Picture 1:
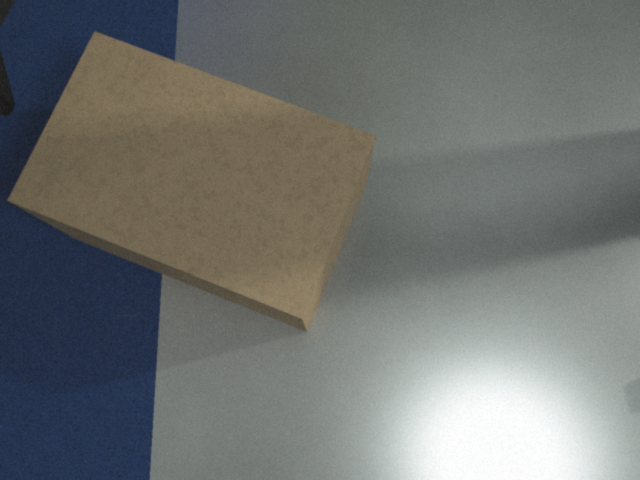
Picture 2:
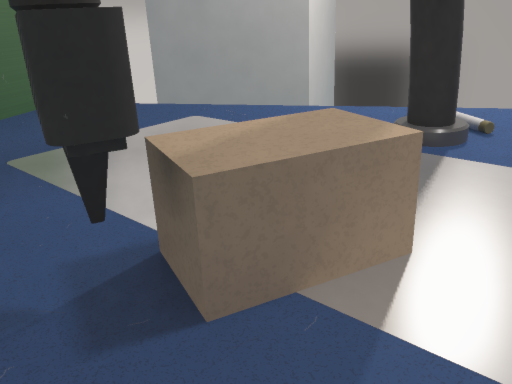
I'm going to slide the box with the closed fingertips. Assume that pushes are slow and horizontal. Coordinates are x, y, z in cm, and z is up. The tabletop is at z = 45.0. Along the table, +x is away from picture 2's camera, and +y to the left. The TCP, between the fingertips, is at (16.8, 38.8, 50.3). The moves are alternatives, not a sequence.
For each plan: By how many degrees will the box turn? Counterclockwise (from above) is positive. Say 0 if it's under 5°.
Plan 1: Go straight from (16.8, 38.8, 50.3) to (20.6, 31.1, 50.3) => 0
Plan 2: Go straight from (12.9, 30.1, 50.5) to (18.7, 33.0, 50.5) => -26
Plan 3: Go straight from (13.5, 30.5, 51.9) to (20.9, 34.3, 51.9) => -36
